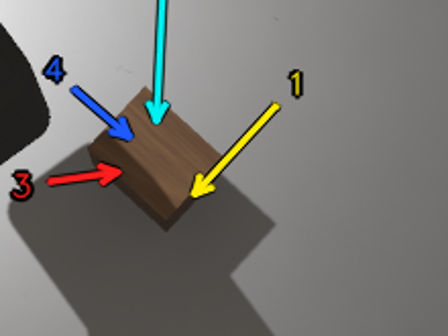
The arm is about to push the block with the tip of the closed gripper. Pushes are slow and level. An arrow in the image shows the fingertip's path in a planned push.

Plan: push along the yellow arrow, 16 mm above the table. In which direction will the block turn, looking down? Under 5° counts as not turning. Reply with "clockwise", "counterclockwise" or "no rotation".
clockwise
